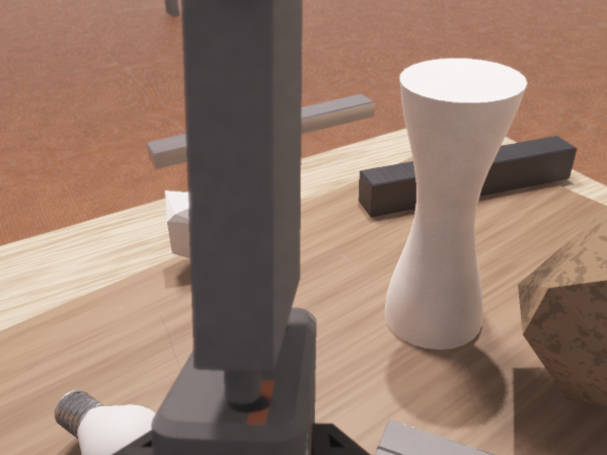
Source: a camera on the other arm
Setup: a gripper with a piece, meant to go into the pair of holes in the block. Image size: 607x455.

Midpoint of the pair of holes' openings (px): (261, 359)
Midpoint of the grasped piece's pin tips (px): (258, 355)
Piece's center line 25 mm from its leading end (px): (257, 204)
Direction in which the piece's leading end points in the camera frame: [0.00, 0.98, 0.22]
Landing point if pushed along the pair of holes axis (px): (258, 364)

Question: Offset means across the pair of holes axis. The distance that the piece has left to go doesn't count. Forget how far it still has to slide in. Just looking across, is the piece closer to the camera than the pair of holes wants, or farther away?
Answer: closer

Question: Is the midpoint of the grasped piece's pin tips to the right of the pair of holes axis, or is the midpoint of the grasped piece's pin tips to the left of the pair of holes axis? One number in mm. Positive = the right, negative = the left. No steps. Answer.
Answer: -0.5
